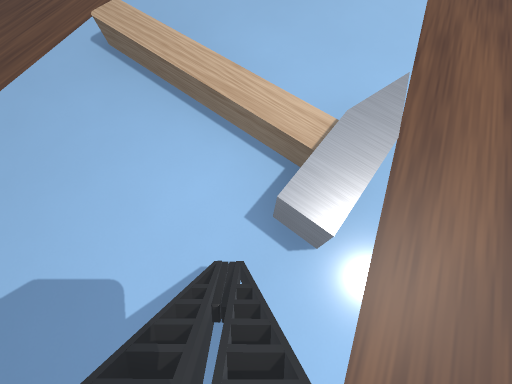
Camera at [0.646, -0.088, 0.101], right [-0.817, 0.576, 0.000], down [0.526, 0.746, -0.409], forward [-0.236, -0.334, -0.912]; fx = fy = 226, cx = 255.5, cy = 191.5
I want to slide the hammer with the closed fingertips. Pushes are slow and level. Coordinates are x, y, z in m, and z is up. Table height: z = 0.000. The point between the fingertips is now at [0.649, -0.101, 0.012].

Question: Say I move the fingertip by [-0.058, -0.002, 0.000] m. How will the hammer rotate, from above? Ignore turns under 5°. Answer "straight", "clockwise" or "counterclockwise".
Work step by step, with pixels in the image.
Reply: The push goes from [229, 268] to [339, 183].
In the image, it goes mostly right.
The center of mass is at [325, 150].
The push's line passes below the center of mass.
Pushing right, below the center of mass, turns it counterclockwise.
Answer: counterclockwise
